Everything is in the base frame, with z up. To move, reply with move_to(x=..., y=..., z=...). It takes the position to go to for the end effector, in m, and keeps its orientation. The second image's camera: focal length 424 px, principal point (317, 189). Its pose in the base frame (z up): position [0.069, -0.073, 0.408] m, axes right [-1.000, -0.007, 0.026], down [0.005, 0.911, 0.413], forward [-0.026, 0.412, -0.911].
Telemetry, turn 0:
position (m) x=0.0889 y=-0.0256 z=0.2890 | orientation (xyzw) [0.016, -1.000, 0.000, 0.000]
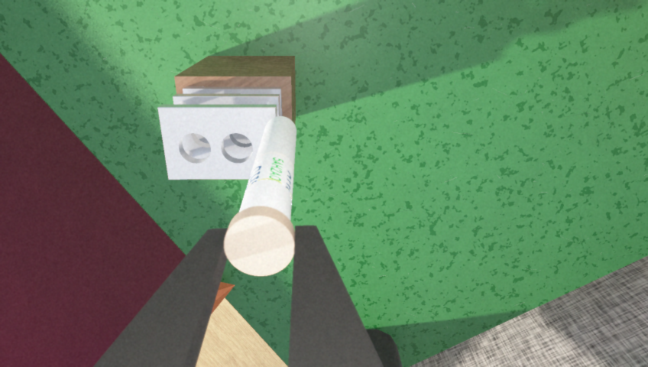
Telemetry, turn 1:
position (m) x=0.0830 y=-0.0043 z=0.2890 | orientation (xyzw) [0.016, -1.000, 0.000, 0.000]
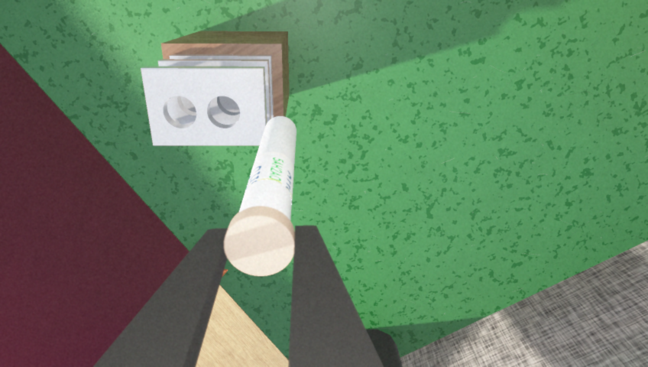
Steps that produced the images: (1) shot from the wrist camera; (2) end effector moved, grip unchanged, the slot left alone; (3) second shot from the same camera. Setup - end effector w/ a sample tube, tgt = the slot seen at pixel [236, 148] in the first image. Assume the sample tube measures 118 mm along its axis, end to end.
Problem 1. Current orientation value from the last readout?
[0.016, -1.000, 0.000, 0.000]

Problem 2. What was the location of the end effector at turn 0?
x=0.0889 y=-0.0256 z=0.2890

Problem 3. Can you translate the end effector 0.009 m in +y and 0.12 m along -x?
move_to(x=-0.0370, y=0.0047, z=0.2890)
